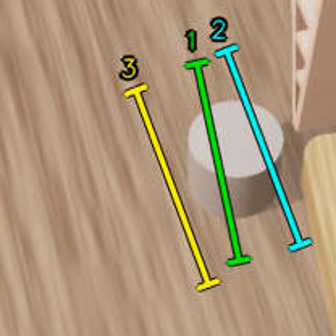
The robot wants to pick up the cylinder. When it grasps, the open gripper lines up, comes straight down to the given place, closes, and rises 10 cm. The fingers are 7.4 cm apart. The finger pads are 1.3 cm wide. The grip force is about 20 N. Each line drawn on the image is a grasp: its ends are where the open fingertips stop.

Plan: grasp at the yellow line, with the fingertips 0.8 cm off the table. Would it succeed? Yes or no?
No
